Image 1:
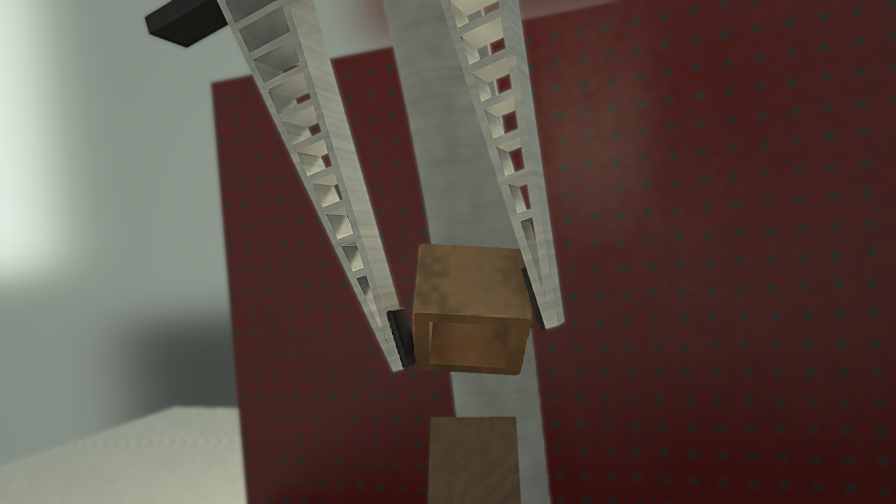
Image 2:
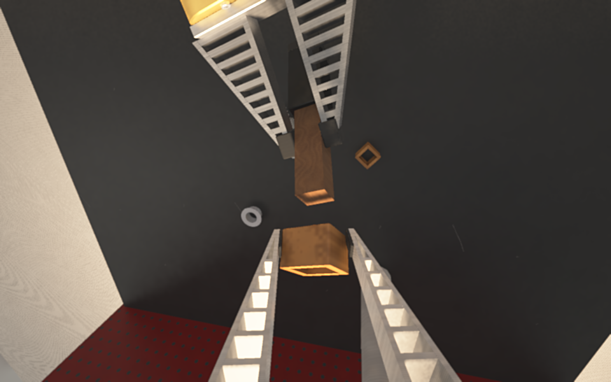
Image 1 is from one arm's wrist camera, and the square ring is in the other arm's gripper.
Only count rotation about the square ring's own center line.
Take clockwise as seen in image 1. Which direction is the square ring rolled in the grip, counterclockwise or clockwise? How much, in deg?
Clockwise, 29°
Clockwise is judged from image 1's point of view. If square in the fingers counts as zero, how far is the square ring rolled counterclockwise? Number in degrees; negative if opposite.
-29
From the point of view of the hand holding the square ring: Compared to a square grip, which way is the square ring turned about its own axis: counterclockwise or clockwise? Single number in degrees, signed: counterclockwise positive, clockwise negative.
29
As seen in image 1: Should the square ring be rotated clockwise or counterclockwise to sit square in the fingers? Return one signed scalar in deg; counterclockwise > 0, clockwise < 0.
29
